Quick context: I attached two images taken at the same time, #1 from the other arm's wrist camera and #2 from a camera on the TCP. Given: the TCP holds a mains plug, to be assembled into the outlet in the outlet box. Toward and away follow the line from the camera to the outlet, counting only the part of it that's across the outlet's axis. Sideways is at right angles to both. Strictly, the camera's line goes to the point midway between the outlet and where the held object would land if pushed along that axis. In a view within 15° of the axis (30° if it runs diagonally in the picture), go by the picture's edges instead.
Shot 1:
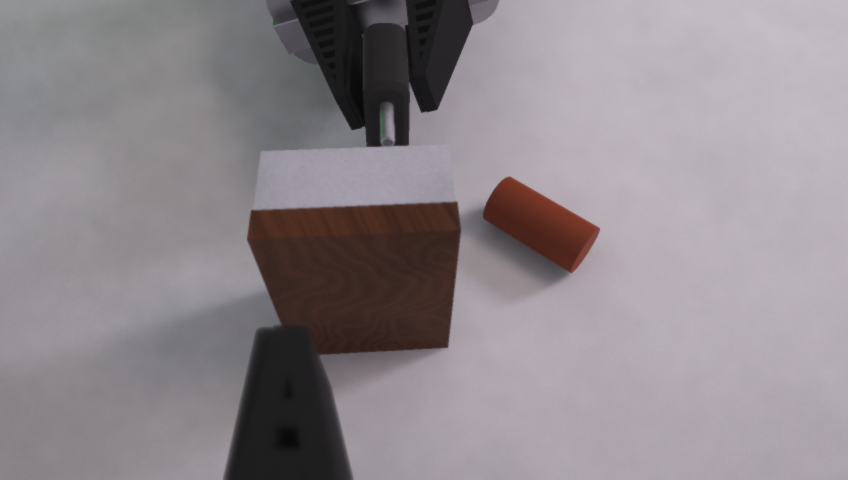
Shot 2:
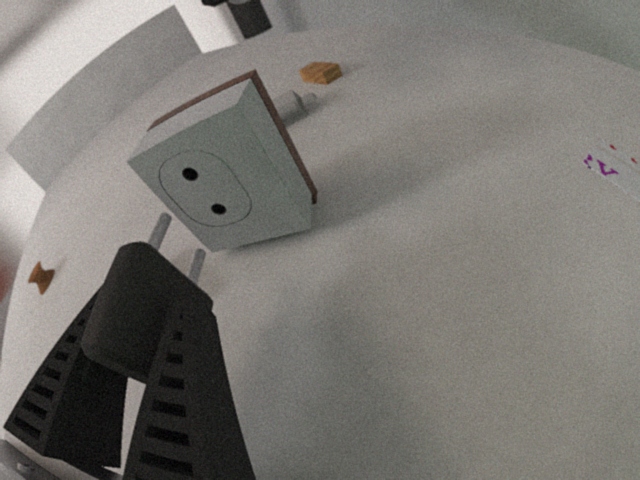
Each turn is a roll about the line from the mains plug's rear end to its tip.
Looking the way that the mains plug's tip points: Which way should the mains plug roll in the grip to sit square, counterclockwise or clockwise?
Clockwise
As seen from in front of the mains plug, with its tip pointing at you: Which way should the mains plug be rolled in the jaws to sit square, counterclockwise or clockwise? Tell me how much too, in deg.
Counterclockwise, 17 deg
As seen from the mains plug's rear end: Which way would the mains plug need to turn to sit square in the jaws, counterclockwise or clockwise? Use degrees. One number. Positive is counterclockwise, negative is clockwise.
-17
